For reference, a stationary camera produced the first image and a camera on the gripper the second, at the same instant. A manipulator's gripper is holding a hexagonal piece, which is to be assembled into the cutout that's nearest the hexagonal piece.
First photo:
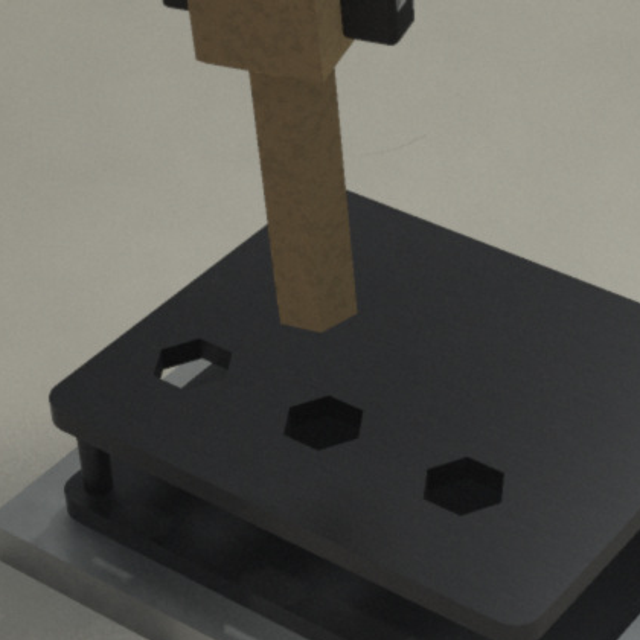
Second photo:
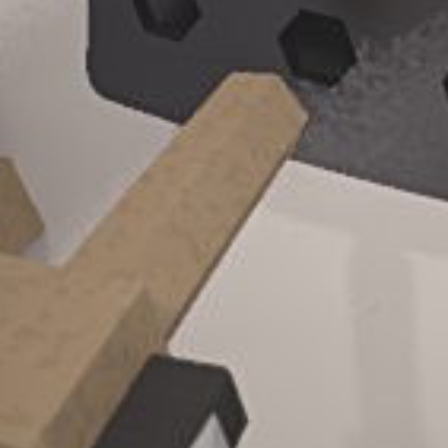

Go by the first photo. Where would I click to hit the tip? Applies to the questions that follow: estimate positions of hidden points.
[316, 304]
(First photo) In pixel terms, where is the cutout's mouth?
[323, 422]
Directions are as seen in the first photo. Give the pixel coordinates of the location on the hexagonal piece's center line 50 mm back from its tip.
[285, 19]
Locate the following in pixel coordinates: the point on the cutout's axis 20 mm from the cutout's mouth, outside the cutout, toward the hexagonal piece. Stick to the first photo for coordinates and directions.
[317, 322]
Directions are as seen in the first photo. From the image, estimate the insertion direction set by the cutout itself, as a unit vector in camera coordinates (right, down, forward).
[0.02, 0.76, 0.65]
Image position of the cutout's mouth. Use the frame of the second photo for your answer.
[317, 48]
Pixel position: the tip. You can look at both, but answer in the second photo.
[262, 112]
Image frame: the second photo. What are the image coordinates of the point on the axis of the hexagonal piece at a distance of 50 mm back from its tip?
[77, 361]
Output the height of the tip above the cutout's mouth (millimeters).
23 mm
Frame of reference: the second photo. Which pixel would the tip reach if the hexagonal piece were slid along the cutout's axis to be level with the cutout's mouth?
[317, 48]
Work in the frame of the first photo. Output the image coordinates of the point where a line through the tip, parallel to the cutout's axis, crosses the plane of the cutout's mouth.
[323, 422]
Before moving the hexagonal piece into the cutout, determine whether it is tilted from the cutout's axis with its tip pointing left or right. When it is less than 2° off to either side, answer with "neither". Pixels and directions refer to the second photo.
neither
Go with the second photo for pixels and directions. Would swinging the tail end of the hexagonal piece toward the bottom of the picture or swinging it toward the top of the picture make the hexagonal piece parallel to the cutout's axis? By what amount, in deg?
Up, 3°
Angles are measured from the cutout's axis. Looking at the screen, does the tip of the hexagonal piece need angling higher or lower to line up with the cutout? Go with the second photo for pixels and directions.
Lower
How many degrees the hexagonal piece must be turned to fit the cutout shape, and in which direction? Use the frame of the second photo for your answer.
14° clockwise
